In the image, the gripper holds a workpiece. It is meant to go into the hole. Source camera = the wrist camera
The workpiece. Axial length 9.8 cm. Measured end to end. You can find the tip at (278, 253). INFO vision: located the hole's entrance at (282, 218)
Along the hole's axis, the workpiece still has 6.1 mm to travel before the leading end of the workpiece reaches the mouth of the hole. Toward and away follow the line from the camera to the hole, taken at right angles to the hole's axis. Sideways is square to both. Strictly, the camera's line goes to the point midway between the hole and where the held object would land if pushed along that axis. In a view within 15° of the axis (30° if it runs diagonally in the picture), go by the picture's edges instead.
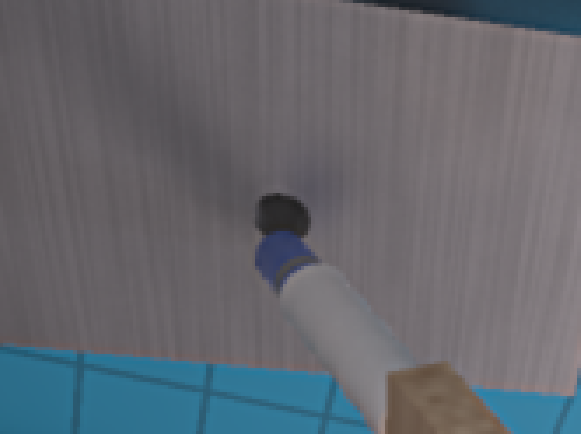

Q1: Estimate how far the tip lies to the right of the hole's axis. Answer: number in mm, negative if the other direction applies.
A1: 0.6
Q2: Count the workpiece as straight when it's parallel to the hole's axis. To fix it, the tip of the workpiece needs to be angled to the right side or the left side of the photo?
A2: It needs to be angled to the right side.
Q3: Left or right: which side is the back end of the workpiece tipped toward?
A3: Right
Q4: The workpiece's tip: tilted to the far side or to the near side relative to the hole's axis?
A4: Far side
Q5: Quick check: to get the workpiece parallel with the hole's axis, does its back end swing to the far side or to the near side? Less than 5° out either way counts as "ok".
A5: Far side
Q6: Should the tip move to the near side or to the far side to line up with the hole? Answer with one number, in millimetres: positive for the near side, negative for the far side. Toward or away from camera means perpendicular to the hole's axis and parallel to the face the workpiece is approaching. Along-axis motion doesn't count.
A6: 2.3
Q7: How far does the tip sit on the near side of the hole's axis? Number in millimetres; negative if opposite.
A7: -2.3
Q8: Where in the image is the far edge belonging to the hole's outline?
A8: (277, 241)
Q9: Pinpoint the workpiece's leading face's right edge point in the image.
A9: (300, 255)
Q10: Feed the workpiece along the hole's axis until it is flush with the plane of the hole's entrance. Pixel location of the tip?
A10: (283, 231)
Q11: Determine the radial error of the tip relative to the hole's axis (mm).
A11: 2.4 mm
